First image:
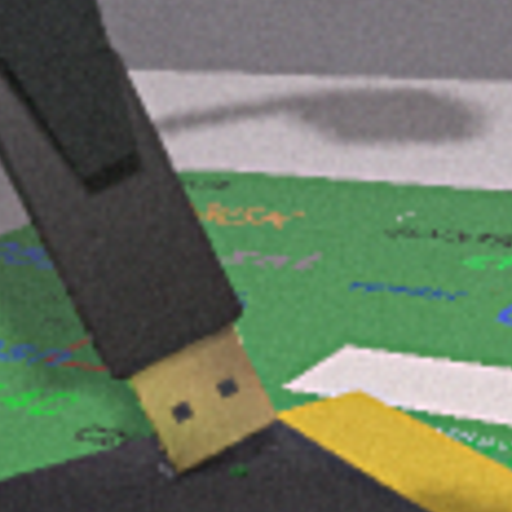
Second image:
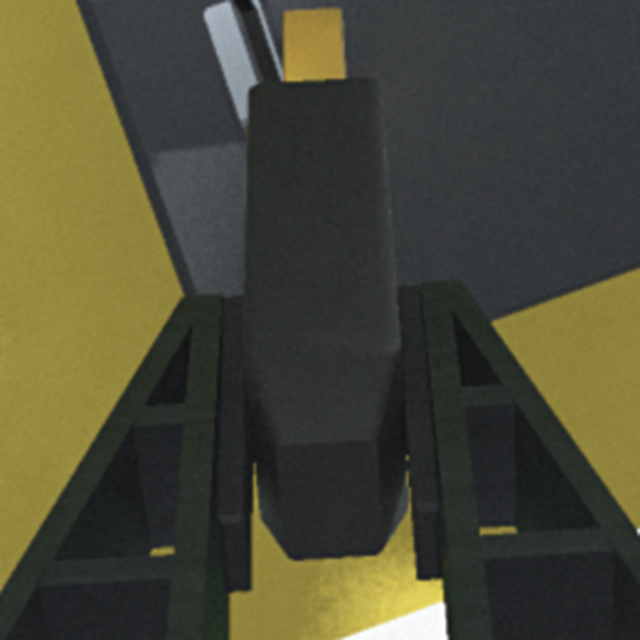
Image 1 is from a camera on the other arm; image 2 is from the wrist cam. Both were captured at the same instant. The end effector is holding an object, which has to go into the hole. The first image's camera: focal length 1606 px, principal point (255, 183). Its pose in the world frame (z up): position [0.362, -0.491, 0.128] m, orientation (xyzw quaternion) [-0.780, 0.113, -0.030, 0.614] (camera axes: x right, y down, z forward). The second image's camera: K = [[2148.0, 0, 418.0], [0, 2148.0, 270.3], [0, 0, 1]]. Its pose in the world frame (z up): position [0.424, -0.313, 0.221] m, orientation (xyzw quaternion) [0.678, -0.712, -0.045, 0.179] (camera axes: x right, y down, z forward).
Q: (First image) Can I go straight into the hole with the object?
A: Not yet. Swing the object's rear end 20° right and 5° towards the camera, pivoting on its leading end. Turn it 13° counterclockwise, as seen from its rear end. Shift the object 1 mm left and 4 mm away from the camera. Then guide it straight in.
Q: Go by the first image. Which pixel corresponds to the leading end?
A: (224, 442)
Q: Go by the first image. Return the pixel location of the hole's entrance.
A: (216, 457)
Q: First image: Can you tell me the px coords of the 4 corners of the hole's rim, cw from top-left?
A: (154, 465), (256, 434), (278, 449), (174, 481)
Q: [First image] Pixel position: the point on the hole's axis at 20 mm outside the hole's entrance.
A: (197, 280)
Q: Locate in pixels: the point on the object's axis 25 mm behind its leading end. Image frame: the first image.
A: (119, 231)
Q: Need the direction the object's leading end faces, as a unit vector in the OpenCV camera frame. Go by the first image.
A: [0.43, 0.89, 0.16]
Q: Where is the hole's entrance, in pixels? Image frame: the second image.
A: (258, 74)
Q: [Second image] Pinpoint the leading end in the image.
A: (316, 75)
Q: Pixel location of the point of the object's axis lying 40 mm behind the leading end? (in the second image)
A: (328, 418)
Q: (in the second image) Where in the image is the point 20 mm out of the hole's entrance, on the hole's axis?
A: (294, 138)
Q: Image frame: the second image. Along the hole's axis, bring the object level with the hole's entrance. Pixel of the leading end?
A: (310, 66)
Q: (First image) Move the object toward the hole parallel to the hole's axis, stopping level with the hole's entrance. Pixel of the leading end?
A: (227, 471)
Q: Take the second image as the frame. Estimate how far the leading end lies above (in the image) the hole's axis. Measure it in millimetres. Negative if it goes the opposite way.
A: 0
